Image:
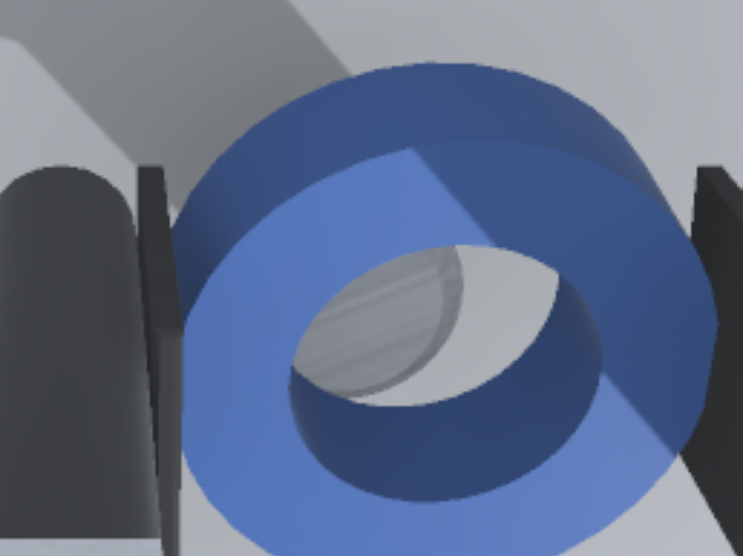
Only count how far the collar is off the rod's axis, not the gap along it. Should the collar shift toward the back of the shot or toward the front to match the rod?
Toward the back

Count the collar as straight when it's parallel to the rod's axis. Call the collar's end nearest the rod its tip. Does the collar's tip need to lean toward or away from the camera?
It needs to lean away from the camera.

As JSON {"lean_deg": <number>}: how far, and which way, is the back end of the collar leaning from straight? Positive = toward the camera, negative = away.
{"lean_deg": -7}

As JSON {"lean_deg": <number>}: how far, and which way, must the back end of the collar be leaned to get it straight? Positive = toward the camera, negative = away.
{"lean_deg": 7}

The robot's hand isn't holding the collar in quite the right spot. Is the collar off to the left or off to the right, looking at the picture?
It's off to the right.

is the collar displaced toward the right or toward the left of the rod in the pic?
toward the right

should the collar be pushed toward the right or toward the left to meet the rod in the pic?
toward the left
